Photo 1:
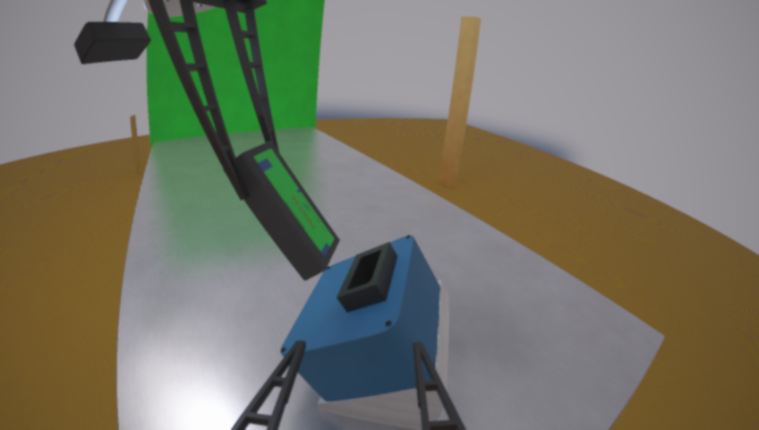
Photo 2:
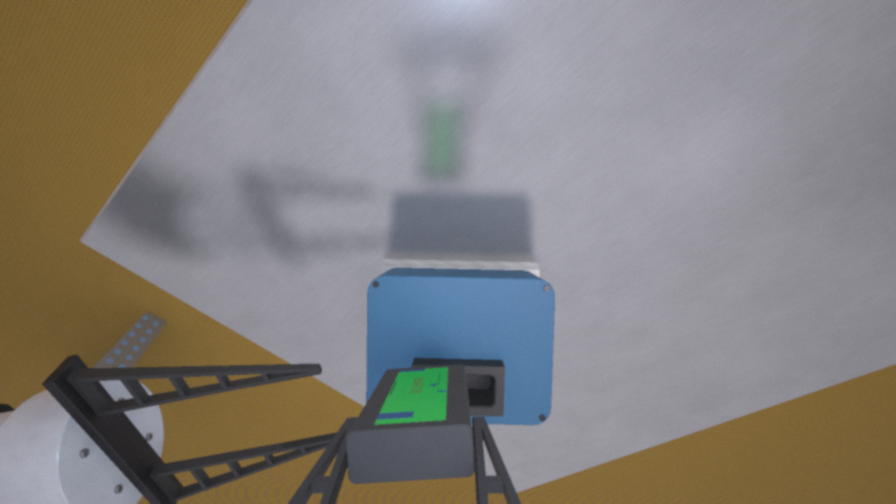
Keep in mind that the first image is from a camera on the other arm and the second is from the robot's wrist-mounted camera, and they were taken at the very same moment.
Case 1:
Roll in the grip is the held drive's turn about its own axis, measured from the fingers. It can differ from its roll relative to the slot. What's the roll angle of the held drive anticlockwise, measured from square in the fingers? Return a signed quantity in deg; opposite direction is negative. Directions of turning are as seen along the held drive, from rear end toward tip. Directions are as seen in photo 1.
3

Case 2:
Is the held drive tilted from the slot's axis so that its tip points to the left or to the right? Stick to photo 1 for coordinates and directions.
right

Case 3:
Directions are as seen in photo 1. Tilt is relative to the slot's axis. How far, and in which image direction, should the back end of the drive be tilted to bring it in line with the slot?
4° to the right

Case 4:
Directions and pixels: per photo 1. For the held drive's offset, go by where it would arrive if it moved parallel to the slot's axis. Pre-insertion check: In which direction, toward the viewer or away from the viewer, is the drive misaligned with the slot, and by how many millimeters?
Toward the viewer, 8 mm

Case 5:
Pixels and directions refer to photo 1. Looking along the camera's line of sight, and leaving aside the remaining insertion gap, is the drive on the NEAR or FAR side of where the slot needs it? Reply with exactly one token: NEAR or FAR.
NEAR

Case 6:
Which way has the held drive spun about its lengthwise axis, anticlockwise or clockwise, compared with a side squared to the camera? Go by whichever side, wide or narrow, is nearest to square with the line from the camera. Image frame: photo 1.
clockwise

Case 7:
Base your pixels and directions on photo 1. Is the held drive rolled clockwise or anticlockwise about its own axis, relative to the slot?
anticlockwise

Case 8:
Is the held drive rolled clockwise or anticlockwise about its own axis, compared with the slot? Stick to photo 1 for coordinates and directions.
anticlockwise

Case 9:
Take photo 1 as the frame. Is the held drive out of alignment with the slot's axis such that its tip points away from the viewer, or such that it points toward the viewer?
toward

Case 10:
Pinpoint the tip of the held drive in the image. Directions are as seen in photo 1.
(323, 259)

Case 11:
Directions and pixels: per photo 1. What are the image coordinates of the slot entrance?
(364, 267)

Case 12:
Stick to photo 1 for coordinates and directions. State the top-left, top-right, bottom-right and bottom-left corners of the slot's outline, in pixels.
(360, 256), (381, 247), (369, 281), (345, 290)

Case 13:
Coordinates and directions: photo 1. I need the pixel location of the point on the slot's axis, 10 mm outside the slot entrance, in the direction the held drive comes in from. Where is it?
(357, 256)

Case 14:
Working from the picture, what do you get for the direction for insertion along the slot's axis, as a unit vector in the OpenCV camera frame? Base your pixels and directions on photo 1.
[0.47, 0.83, 0.29]

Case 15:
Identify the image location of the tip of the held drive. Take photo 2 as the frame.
(425, 383)

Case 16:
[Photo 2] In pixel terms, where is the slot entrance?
(457, 390)

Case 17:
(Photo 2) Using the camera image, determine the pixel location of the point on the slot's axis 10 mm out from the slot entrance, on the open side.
(457, 397)

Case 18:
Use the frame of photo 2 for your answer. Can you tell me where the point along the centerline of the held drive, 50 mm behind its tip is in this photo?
(417, 419)

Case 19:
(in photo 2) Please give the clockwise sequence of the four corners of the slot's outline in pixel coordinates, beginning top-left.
(421, 374), (495, 376), (494, 407), (420, 405)

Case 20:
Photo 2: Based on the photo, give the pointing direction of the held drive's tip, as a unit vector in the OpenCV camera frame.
[0.01, 0.02, 1.00]

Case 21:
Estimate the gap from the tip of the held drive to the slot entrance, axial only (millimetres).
24 mm

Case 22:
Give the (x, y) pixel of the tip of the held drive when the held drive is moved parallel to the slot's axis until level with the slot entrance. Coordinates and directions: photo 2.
(428, 368)

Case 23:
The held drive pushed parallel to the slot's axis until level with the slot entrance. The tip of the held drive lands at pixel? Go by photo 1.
(342, 287)
